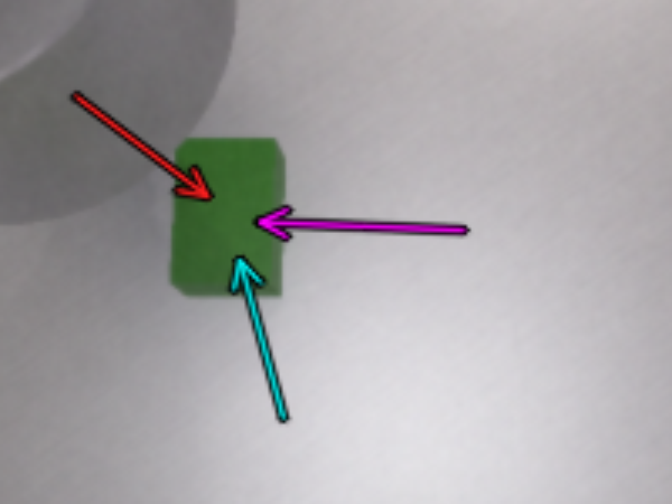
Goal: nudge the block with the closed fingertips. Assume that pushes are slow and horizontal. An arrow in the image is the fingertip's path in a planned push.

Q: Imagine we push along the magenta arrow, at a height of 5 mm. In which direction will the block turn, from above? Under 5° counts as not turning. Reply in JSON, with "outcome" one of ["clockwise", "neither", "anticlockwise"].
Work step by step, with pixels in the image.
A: The push goes from (464, 230) to (260, 222).
In the image, it goes mostly left.
The center of mass is at (229, 218).
The push's line passes through the center of mass.
Pushing left, through the center of mass, slides it with almost no turn.
Answer: {"outcome": "neither"}
